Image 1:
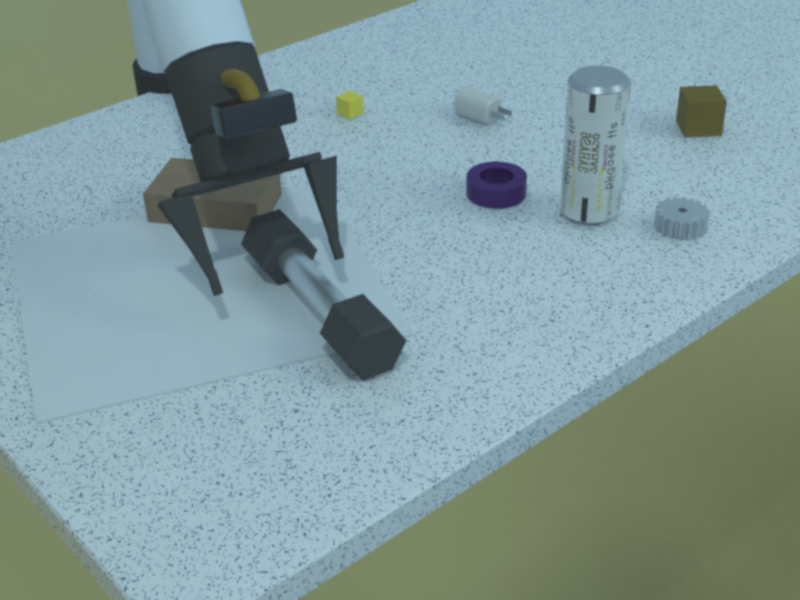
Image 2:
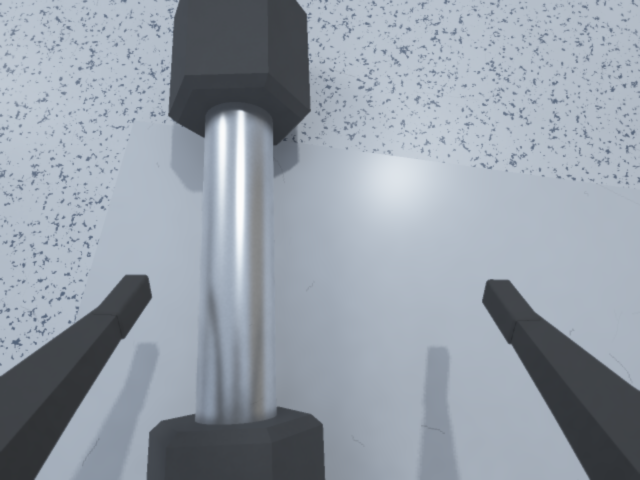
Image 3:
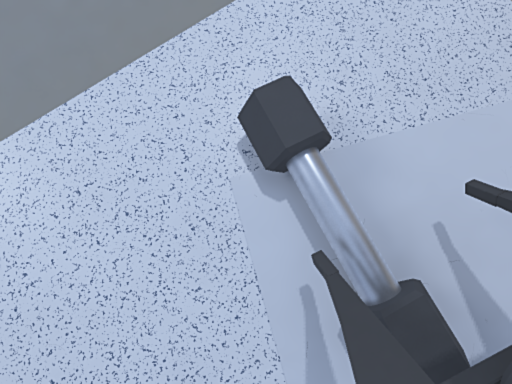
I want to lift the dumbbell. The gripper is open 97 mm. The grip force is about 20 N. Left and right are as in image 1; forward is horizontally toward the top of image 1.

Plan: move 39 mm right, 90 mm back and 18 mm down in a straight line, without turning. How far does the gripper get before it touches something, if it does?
About 61 mm
